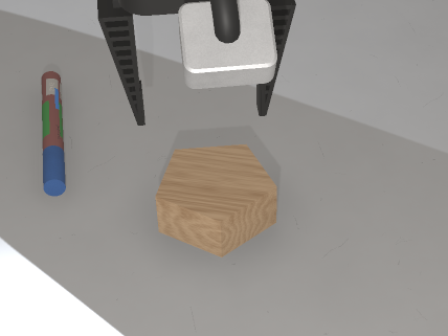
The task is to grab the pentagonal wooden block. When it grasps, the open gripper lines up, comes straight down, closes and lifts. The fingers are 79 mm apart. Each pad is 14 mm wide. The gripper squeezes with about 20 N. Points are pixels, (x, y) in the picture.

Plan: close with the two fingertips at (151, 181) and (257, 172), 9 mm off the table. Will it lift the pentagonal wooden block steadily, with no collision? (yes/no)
yes
